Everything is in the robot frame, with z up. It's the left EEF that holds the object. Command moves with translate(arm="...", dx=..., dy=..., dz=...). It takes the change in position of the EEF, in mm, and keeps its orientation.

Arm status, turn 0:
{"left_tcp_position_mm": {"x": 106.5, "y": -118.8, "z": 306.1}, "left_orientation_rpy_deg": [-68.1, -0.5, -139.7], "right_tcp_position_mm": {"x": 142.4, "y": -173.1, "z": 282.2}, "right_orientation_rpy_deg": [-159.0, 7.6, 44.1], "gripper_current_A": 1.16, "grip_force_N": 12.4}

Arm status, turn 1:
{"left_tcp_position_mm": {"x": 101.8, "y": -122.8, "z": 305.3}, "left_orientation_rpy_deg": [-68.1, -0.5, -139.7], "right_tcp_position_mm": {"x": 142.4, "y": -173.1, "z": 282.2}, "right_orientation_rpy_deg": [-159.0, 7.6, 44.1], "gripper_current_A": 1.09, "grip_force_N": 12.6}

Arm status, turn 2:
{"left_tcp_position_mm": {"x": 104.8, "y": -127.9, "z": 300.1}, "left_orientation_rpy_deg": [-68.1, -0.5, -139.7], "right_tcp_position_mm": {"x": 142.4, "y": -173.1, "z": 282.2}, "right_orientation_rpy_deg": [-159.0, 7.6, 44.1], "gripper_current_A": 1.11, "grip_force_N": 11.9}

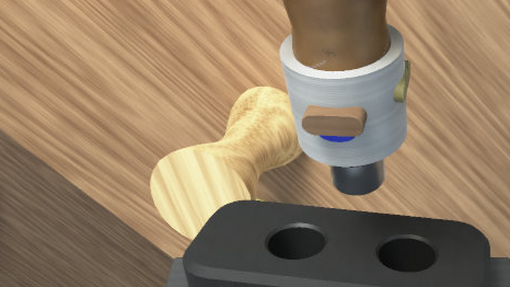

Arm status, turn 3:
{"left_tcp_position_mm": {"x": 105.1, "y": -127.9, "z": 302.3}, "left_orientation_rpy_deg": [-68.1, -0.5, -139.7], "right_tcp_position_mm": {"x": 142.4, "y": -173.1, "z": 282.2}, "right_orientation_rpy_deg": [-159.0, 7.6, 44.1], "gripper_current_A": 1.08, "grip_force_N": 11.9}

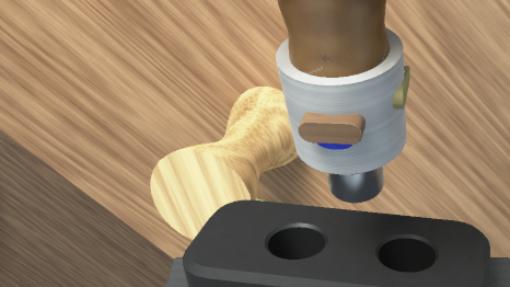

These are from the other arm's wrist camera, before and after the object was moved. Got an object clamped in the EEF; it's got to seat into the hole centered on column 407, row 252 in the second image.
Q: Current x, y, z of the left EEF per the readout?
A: {"x": 105.1, "y": -127.9, "z": 302.3}
